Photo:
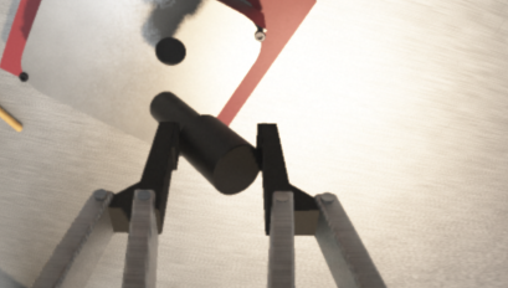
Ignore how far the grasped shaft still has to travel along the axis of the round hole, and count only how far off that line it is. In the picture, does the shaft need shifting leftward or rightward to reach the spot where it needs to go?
It needs shifting leftward.

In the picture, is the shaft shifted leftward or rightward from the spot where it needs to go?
It's shifted rightward.

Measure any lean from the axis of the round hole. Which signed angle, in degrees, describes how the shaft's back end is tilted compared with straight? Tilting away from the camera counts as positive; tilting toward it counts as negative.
-17°

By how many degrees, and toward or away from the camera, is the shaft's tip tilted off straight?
17 degrees, away from the camera.

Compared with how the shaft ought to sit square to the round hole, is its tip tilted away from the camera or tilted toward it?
Away from the camera

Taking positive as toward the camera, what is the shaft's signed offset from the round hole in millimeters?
-10.6 mm

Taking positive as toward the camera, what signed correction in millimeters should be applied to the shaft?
+10.6 mm

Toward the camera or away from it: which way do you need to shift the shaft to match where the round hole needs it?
Toward

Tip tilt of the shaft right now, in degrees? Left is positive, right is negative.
+29°

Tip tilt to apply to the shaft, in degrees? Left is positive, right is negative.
-29°
